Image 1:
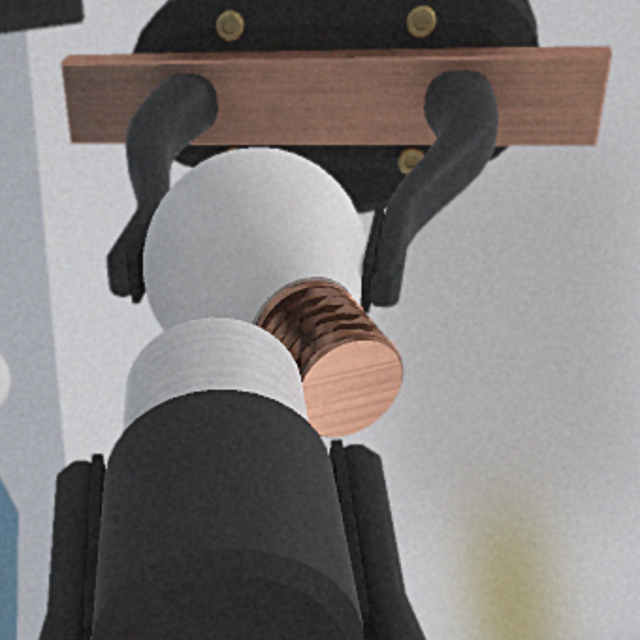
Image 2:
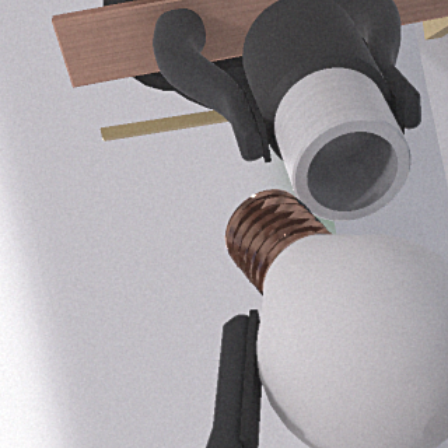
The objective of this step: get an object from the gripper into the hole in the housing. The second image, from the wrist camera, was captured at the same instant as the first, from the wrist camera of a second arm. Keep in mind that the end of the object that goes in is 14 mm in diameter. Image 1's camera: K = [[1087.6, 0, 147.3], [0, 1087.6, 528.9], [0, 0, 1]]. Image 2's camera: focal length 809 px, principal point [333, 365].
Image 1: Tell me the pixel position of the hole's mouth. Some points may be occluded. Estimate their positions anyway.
[213, 394]

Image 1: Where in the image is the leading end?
[349, 390]

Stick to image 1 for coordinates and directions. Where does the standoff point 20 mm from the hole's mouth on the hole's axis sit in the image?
[208, 305]

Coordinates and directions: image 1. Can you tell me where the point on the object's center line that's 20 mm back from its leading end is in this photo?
[285, 306]

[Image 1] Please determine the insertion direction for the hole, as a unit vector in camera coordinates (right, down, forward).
[-0.02, 0.64, -0.77]

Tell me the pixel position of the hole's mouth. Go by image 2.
[352, 173]

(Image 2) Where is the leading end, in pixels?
[263, 227]

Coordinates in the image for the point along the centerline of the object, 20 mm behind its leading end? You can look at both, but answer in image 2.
[328, 300]

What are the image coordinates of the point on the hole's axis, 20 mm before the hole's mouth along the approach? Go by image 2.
[388, 255]

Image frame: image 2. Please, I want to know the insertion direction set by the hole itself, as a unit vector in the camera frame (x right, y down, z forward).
[-0.23, -0.73, 0.64]

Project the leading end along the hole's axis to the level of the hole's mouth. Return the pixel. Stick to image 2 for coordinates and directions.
[259, 210]

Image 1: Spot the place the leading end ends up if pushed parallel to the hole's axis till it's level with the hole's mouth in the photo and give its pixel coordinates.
[354, 411]

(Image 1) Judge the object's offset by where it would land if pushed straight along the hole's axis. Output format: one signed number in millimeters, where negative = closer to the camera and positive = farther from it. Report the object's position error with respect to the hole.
5.1

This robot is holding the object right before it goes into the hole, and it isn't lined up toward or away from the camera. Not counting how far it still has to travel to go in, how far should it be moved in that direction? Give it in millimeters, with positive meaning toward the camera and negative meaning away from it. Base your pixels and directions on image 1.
+5.1 mm

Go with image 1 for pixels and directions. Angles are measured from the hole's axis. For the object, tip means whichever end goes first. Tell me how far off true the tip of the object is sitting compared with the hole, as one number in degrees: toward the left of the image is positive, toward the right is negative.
-16°

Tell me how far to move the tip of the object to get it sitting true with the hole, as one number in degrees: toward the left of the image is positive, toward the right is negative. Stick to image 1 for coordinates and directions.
16°

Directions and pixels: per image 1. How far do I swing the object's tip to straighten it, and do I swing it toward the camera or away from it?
4°, toward the camera

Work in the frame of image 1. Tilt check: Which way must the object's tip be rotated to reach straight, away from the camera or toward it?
The tip must be rotated 4° toward the camera.
